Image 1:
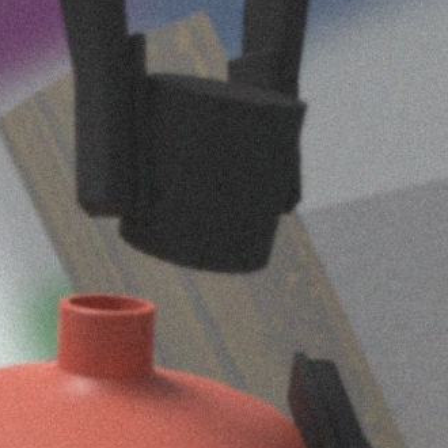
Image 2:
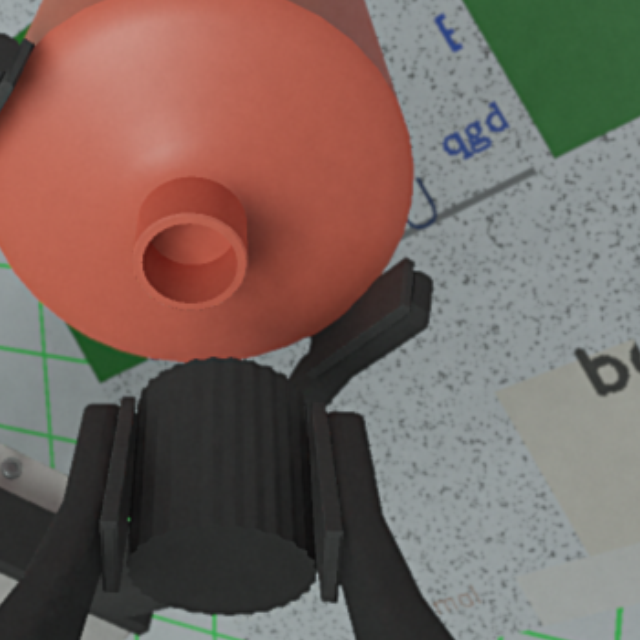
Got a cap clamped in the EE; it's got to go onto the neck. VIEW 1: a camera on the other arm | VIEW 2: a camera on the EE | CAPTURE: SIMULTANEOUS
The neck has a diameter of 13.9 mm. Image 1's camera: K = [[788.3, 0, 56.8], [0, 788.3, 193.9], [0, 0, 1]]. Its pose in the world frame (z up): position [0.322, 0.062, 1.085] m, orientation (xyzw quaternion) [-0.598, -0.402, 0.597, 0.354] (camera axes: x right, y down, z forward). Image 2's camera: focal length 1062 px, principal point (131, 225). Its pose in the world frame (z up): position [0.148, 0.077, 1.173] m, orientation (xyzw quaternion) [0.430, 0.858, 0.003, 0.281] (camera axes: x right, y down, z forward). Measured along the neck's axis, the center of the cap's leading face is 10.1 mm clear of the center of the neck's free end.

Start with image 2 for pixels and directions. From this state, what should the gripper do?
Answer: Tilt the cap's back end 14.0 deg toward the camera, pivoting on its leading end. Shift the cap 4.3 mm left and 13.5 mm toward the camera. Then slide it straight on.
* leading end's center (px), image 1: (192, 244)
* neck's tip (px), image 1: (107, 302)
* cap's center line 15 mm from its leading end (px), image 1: (216, 133)
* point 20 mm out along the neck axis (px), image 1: (114, 164)
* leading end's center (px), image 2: (221, 408)
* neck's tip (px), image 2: (189, 264)
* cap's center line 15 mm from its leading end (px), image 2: (221, 524)
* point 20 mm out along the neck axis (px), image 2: (183, 369)
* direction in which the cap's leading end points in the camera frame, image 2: [0.06, -0.70, 0.71]
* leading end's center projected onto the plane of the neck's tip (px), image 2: (222, 355)
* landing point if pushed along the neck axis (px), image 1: (188, 321)
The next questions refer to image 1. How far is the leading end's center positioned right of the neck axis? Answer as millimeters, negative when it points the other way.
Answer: 11.1
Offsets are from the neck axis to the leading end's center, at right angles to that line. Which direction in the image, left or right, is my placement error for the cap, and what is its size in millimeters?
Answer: Right, 11.1 mm
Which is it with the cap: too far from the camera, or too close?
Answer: Too close to the camera, 8.9 mm.
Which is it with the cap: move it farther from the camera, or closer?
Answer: Move it farther from the camera, 8.9 mm.
